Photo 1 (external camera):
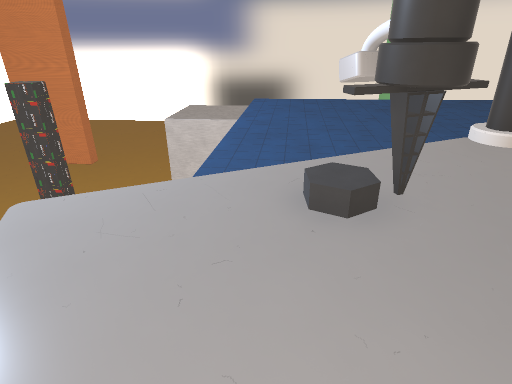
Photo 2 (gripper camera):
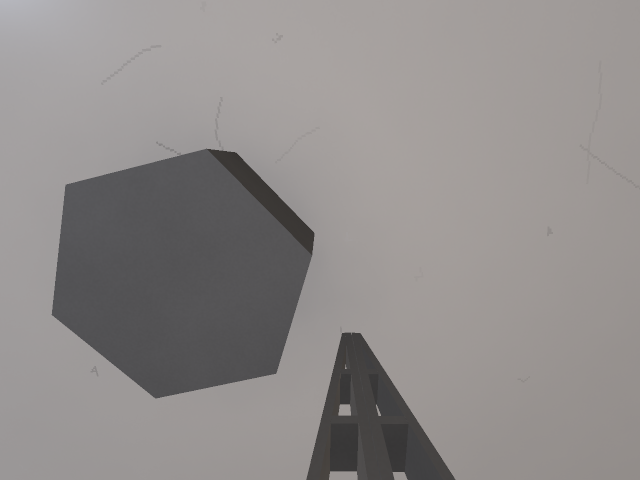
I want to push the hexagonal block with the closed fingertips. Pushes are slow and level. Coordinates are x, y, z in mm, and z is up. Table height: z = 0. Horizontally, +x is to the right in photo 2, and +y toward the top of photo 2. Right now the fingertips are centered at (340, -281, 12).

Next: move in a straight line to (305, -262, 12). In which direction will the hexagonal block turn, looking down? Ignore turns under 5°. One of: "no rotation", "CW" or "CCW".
no rotation

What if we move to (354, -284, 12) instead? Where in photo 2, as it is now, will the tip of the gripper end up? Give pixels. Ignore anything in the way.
(390, 348)

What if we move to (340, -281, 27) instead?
(355, 366)

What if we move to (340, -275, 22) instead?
(354, 342)
